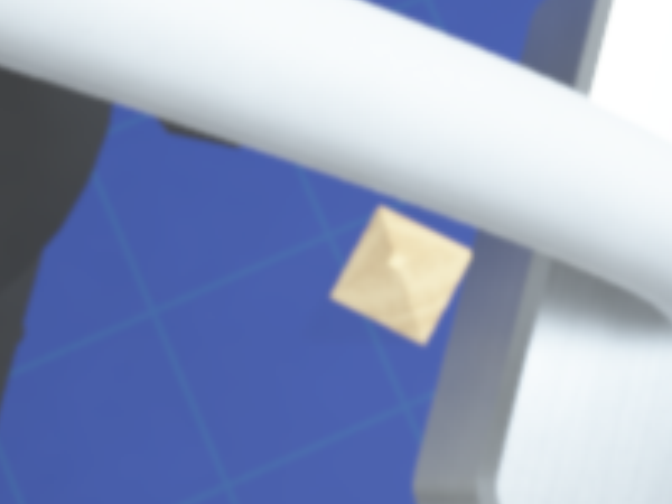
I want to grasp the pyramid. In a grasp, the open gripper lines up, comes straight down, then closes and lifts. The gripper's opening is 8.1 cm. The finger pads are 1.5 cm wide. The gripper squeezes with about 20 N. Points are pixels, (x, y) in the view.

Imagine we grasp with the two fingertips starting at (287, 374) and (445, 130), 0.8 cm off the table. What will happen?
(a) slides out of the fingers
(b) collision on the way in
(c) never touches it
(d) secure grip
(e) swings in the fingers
a
